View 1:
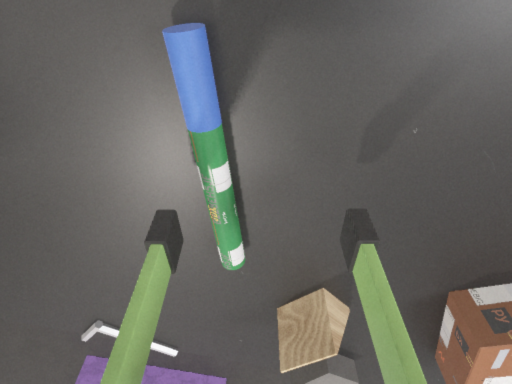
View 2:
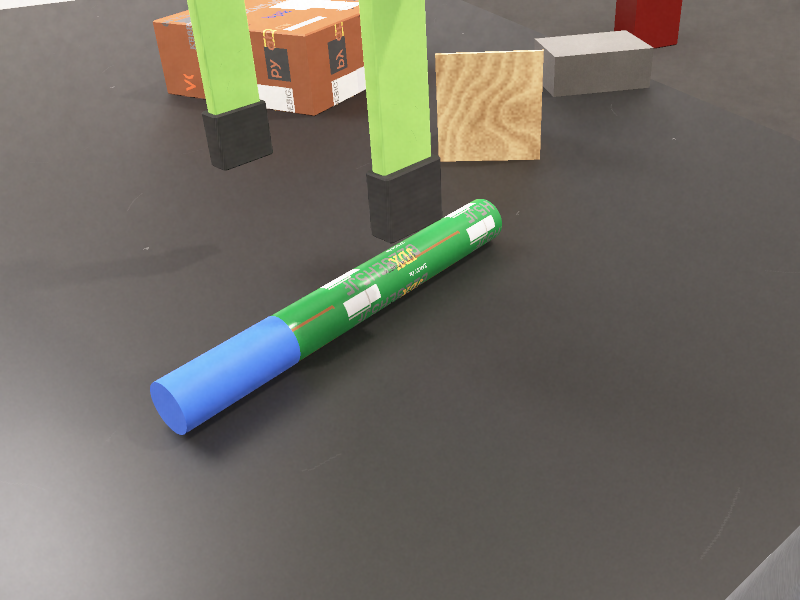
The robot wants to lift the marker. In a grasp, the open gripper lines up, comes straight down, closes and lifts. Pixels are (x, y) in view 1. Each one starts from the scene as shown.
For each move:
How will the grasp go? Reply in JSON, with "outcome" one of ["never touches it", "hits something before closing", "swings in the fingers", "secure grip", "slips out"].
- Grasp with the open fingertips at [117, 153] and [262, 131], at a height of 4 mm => {"outcome": "secure grip"}
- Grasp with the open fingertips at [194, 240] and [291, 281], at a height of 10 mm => {"outcome": "slips out"}
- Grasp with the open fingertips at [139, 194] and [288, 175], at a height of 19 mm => {"outcome": "never touches it"}
